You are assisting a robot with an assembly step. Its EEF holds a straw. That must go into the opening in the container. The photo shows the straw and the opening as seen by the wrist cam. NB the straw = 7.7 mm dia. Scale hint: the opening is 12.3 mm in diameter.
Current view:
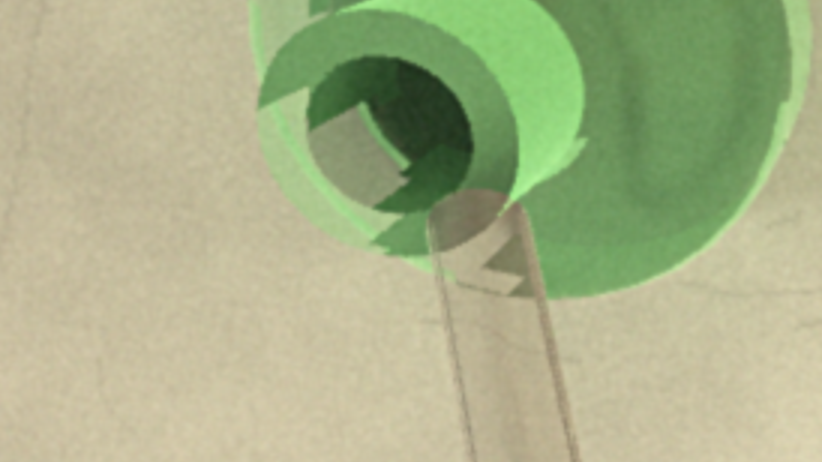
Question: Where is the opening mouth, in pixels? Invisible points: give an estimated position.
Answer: (389, 135)
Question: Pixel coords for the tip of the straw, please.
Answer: (478, 228)
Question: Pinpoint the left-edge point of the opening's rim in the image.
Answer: (306, 138)
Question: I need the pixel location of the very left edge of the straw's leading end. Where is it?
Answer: (427, 237)
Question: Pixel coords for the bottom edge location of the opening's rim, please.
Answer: (404, 213)
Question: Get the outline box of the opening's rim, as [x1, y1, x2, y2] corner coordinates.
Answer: [305, 55, 472, 213]
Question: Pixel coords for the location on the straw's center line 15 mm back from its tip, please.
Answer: (503, 352)
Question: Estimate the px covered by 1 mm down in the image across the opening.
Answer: 13.1
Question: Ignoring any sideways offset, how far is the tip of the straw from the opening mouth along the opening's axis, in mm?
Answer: 5 mm
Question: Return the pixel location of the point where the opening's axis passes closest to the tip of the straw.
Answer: (375, 145)
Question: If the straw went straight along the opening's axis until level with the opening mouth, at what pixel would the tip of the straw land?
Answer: (490, 217)
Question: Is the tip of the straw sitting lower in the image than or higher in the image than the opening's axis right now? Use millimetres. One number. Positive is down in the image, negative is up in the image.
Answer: 7
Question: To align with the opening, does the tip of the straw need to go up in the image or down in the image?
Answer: Up
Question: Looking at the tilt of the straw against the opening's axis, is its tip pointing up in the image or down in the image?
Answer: Up
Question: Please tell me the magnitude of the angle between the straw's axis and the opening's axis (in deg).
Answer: 30
